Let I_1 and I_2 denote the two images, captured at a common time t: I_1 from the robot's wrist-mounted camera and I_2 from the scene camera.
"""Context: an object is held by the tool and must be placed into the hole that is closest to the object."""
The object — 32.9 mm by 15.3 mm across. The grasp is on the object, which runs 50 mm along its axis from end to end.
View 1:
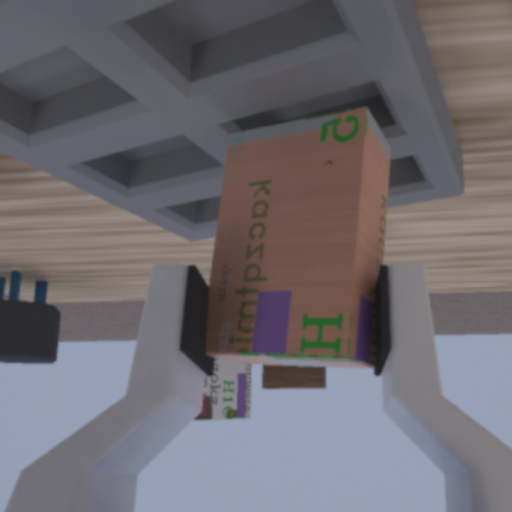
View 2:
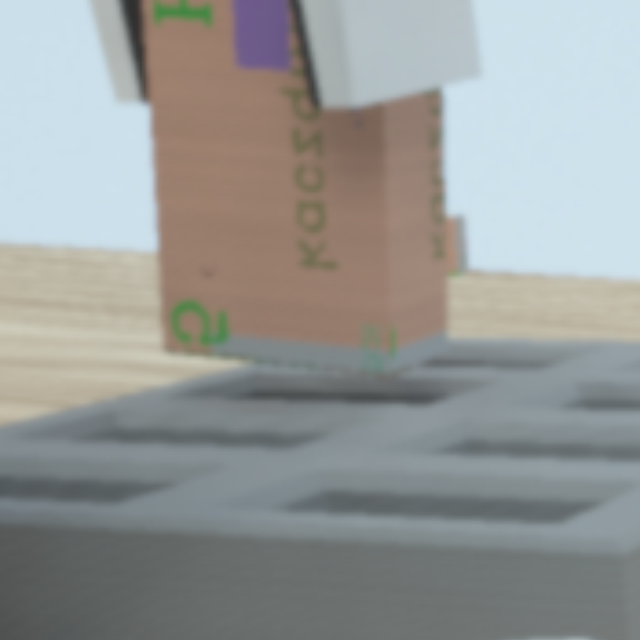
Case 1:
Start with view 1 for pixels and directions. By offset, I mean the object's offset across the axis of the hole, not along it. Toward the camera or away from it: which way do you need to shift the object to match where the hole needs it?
Away
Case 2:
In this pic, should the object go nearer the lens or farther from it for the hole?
Farther
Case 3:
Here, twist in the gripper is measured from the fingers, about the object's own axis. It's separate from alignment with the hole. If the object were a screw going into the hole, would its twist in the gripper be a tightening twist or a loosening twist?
It would be a loosening twist of 24 degrees.
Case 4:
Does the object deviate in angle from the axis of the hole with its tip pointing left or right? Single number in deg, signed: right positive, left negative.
5
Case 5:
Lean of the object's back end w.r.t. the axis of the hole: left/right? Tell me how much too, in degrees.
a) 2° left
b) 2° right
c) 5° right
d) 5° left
d
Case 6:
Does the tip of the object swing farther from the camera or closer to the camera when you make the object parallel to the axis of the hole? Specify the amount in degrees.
Closer, 1°
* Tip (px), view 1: [310, 139]
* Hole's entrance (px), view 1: [314, 129]
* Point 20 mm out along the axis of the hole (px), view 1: [313, 209]
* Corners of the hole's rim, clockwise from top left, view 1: [229, 126], [373, 87], [396, 131], [268, 161]
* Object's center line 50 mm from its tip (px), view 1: [287, 360]
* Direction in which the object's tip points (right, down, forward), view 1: [0.08, -0.98, 0.18]
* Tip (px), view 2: [307, 354]
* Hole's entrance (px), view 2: [336, 388]
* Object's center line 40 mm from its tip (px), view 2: [295, 43]
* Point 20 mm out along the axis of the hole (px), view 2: [324, 237]
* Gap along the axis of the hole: 5 mm
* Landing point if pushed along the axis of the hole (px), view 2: [310, 393]
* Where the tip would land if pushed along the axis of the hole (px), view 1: [310, 118]
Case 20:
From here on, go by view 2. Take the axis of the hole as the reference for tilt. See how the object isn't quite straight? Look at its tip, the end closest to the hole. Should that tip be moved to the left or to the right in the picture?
Right
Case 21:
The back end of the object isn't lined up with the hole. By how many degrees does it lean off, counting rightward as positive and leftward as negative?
+2°
